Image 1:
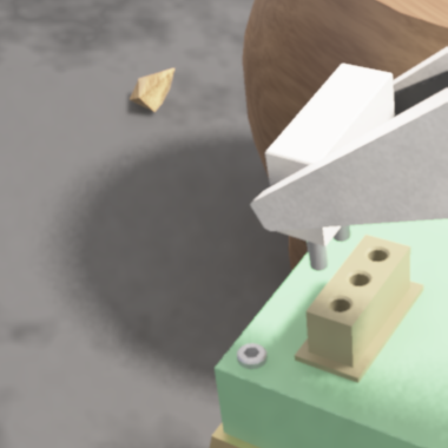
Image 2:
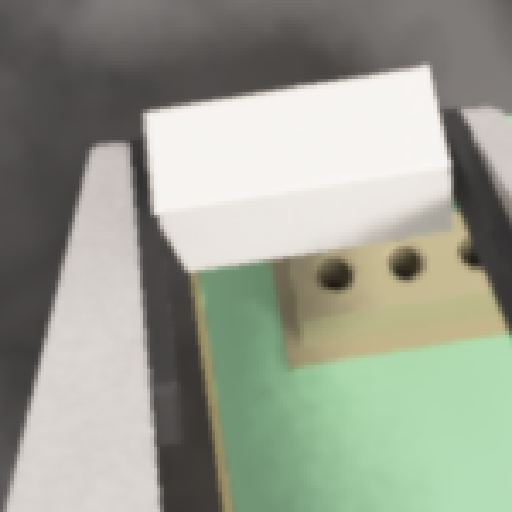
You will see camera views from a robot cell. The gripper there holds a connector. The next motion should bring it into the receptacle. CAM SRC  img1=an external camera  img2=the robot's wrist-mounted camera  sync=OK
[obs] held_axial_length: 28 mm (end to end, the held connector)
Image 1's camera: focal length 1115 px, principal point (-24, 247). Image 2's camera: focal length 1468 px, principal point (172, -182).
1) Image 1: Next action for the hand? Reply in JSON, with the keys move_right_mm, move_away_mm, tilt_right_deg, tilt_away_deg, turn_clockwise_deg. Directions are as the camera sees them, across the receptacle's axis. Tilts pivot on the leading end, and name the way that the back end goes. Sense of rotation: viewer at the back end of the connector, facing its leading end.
{"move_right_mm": 2.9, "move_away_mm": 9.3, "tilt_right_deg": 2, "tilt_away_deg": 4, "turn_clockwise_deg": -2}

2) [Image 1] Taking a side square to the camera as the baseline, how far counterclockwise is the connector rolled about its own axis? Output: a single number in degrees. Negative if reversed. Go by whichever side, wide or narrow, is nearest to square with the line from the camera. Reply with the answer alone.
-32
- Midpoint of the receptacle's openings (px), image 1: (359, 278)
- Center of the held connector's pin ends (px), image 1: (341, 235)
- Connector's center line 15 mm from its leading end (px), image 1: (335, 173)
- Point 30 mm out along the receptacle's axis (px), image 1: (355, 153)
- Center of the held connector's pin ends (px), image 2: (321, 237)
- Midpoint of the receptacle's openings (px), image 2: (405, 261)
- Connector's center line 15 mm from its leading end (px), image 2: (307, 188)
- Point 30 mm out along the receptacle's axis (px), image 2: (417, 167)
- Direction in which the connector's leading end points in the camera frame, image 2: [0.17, 0.54, 0.83]
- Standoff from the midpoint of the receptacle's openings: 18.7 mm
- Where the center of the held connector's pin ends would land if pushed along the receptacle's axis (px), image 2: (323, 289)
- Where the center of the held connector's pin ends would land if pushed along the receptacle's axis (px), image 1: (344, 311)
